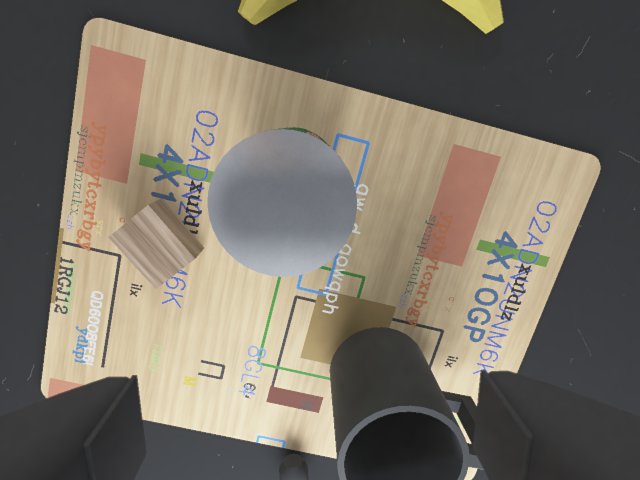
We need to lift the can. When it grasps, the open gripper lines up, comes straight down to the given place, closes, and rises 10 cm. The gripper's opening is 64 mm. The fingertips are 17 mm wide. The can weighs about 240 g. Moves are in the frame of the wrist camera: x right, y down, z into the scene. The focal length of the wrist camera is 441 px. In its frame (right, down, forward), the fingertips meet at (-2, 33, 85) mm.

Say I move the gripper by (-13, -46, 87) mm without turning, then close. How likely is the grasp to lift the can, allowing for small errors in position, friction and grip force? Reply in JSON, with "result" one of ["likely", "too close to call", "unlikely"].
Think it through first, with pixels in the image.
Open fingertips: (198, 207) and (363, 207)
Their height above the table: 119 mm
Way in: clear.
The fingers overlap it by 15 mm from their tips.
Width at the pads: 52 mm
Once gripped, the pads press on it head-on.
Weight: about 240 g
Center of mass: (290, 182), 3 mm horizontally from the middle of where it's gripped
The pads can hold that.
Answer: {"result": "likely"}

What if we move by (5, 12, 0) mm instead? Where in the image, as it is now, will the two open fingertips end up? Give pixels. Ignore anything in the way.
(168, 477) and (502, 470)

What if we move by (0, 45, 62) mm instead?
(217, 475) and (410, 472)
